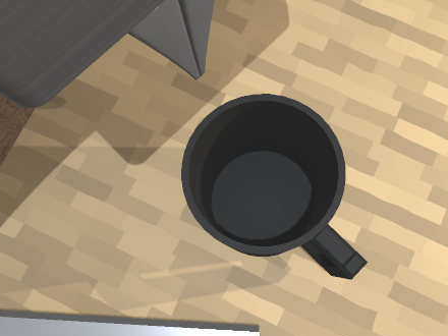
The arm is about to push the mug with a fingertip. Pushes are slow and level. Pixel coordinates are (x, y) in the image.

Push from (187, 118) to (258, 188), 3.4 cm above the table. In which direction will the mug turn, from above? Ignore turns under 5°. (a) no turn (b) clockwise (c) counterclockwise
a
